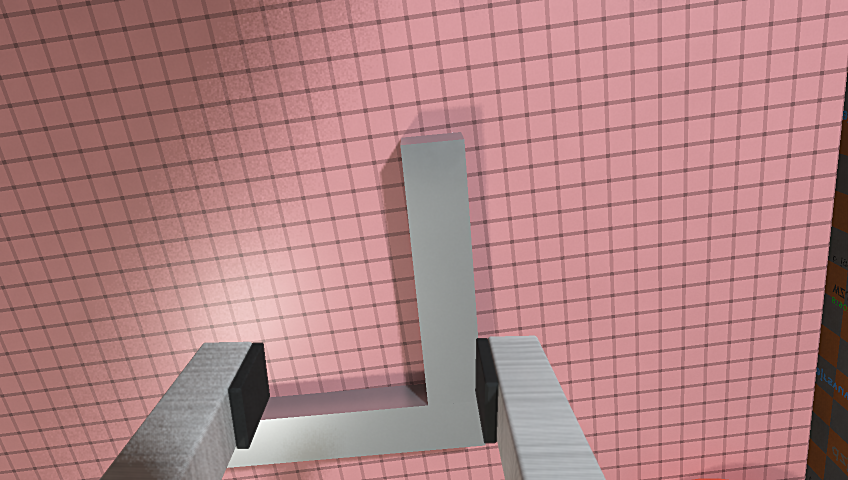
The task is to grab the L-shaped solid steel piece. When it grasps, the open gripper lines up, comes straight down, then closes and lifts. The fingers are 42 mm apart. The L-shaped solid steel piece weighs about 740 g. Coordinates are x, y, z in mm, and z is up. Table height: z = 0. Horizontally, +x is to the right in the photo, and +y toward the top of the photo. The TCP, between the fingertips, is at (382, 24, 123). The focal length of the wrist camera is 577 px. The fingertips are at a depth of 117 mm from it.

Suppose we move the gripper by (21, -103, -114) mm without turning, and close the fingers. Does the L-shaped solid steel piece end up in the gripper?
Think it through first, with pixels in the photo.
Open fingertips: (397, 430) and (490, 428)
Their height above the table: 9 mm
Way in: a finger hits the L-shaped solid steel piece at (396, 452).
Answer: No

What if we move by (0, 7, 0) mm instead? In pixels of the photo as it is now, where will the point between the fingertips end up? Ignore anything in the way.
(370, 336)

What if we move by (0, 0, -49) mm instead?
(383, 272)
